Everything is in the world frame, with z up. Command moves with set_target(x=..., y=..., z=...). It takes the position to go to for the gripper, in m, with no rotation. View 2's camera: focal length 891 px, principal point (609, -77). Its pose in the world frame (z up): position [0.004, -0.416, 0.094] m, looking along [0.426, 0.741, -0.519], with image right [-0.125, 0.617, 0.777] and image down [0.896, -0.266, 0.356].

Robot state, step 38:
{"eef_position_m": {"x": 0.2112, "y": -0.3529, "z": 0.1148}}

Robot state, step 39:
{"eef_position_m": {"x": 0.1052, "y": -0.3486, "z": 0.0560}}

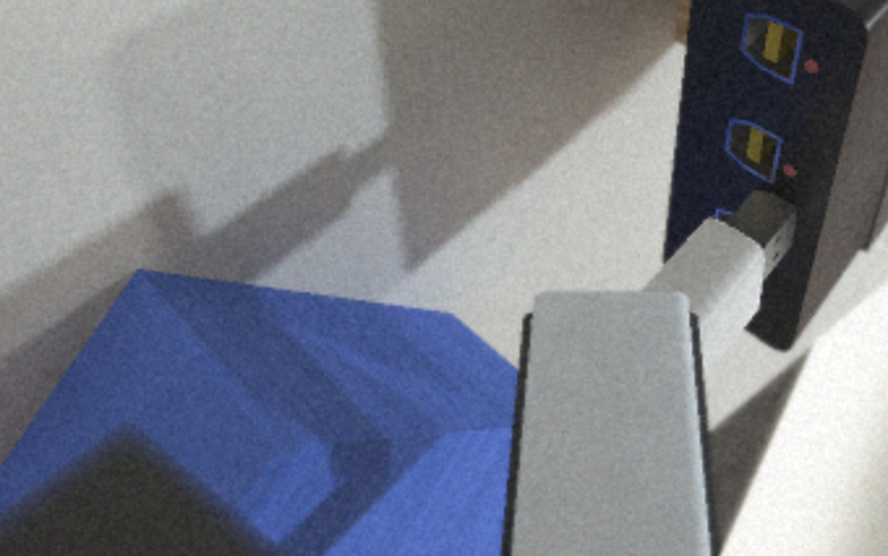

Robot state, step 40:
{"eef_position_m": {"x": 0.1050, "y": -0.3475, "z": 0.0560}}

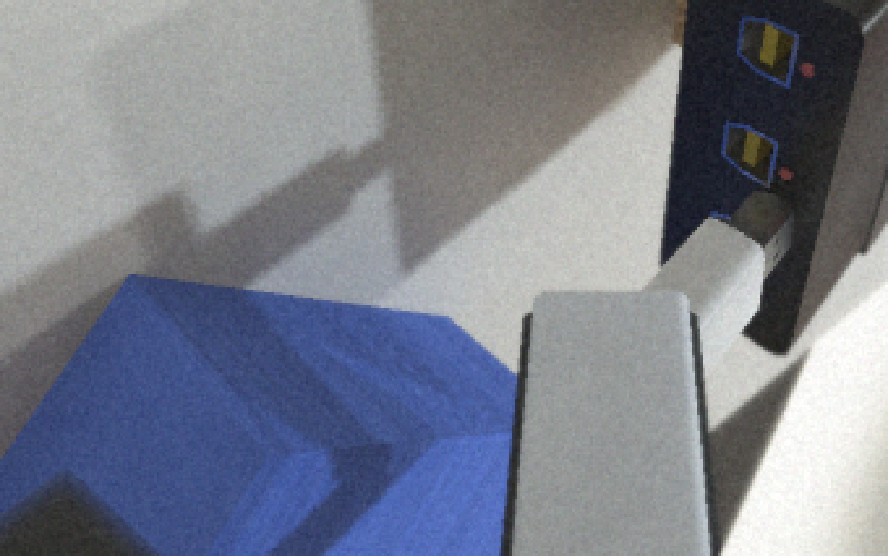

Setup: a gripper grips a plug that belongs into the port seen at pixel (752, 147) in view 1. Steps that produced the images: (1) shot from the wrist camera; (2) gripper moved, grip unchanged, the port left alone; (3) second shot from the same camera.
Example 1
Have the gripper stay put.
set_target(x=0.1050, y=-0.3475, z=0.0560)
